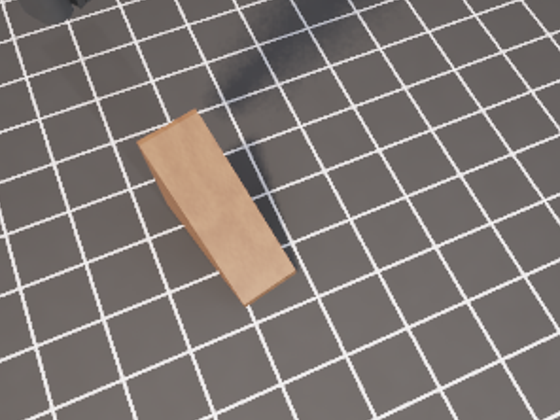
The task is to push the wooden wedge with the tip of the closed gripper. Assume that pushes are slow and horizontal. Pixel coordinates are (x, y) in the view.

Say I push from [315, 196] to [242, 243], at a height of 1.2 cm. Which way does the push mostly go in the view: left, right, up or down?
left

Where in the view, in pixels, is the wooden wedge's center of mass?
[212, 204]

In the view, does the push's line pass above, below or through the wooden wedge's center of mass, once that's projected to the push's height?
Below it

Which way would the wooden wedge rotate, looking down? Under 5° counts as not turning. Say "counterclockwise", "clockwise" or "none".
clockwise
